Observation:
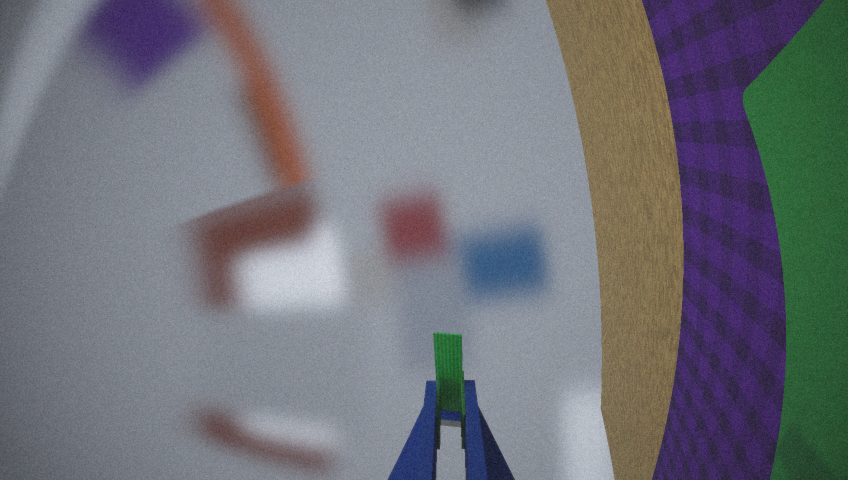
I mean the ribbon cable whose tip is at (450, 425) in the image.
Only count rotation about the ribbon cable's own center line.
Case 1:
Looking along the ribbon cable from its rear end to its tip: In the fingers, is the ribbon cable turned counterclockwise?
No
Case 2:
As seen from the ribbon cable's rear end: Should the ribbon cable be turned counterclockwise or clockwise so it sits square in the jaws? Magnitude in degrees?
Counterclockwise, 10°
